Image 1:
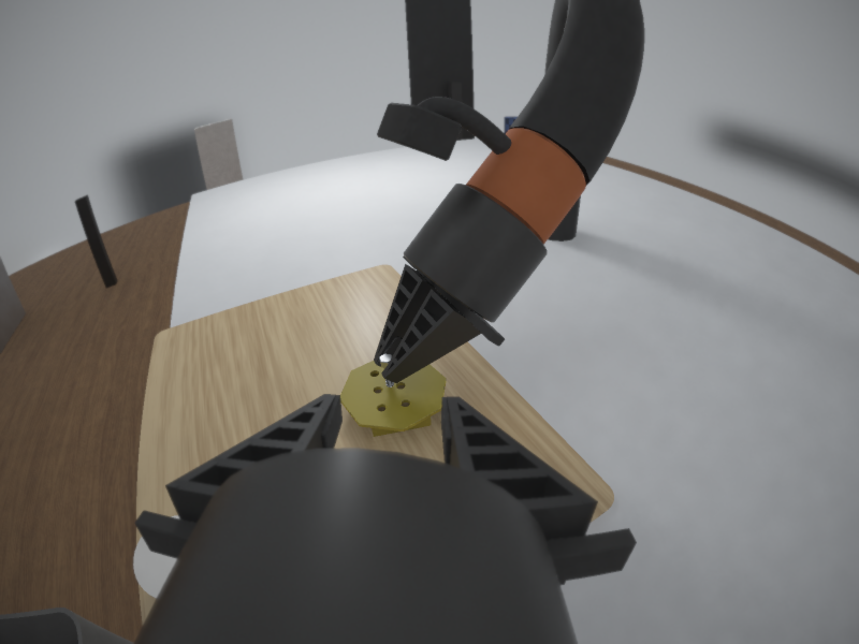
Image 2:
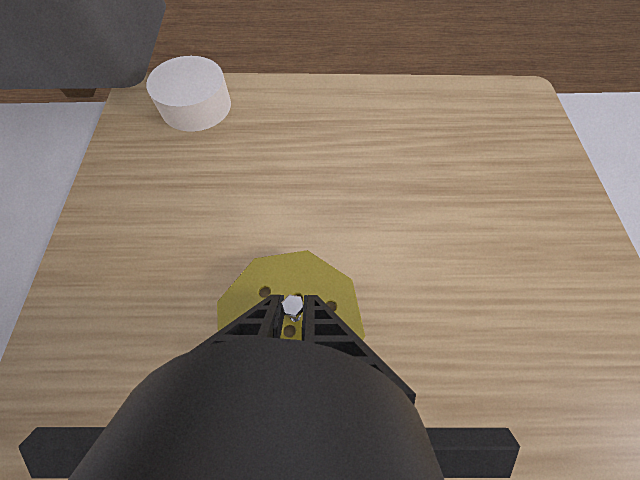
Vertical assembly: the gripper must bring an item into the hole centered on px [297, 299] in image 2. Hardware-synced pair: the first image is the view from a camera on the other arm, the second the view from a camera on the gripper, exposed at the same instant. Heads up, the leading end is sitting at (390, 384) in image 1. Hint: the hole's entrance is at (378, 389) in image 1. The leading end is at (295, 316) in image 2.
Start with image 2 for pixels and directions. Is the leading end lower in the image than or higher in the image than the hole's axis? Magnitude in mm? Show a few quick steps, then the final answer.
Leading end at (295, 316), hole at (297, 299)
Gap along the axis ≈ 1.6 mm
Pushed straight in, it lands at (295, 316)
Its miss has a component of 17.8 px down in the image
Scale that way ≈ 1.86 px/mm
Offset = 17.8 / 1.86 = 9.6 mm
Answer: lower, 9.6 mm
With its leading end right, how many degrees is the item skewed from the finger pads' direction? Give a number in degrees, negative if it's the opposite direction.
0
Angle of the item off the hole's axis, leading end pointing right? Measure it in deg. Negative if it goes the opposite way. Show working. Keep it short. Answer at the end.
Leading end at (295, 316)
20 mm back along its center line: (293, 307)
If it were straight, that would be at (292, 307)
The difference has a component of 0.2 px right
At about 2.15 px/mm, that's 0.2 / 2.15 = 0.1 mm
Its top leans asin(0.1 / 20) = 0° that way
Answer: 0
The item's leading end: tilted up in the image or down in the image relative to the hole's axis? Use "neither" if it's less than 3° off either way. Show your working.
Leading end at (295, 316)
20 mm back along its center line: (293, 307)
If it were straight, that would be at (292, 307)
The difference has a component of 0.2 px down in the image
At about 2.15 px/mm, that's 0.2 / 2.15 = 0.1 mm
Its top leans asin(0.1 / 20) = 0° that way
Answer: neither
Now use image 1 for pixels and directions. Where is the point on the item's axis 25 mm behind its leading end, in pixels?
(386, 358)
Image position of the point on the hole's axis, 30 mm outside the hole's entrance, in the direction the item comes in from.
(372, 358)
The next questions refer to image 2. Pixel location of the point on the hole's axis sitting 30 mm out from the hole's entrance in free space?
(294, 282)
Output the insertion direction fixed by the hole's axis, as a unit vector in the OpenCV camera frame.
[-0.02, 0.43, 0.90]
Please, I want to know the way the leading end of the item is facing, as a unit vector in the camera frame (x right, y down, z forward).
[-0.03, 0.42, 0.91]
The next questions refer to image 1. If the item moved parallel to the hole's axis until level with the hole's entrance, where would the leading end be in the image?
(390, 386)
